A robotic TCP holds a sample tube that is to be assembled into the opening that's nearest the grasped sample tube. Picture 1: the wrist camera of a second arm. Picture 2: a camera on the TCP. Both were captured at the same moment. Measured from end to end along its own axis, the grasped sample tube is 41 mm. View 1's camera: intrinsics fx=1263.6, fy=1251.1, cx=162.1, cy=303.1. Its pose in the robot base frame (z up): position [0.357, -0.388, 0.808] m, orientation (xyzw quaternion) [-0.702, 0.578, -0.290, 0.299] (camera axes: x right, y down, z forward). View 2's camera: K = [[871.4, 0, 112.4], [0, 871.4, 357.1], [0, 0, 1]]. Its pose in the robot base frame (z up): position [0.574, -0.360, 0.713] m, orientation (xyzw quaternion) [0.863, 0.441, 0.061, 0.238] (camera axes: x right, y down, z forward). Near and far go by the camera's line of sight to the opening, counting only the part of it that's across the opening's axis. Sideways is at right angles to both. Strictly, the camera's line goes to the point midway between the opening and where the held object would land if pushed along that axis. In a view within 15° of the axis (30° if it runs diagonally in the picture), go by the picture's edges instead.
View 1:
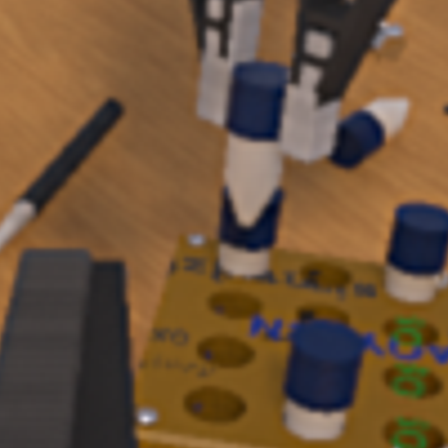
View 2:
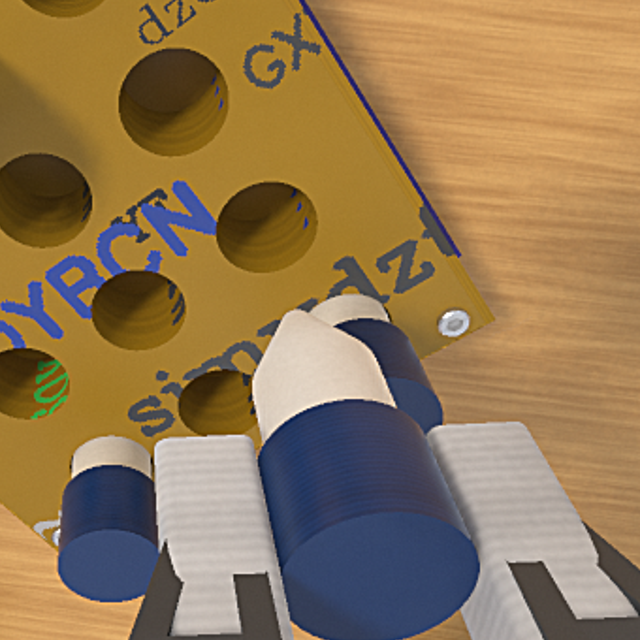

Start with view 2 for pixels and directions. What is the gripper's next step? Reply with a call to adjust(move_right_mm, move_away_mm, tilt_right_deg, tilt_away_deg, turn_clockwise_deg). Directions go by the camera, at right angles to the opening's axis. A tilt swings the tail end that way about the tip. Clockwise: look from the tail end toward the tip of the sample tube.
adjust(-0.1, 0.0, 0, 0, 0)
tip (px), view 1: x=246, y=221
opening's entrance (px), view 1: x=235, y=304
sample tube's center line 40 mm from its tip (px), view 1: x=265, y=76
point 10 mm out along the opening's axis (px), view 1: x=239, y=272
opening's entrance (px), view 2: x=266, y=228
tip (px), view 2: x=295, y=321
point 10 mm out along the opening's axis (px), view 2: x=276, y=262
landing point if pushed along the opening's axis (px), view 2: x=267, y=228
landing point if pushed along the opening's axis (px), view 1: x=234, y=304
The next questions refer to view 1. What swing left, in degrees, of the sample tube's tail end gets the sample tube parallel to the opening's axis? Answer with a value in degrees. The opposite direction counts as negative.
0
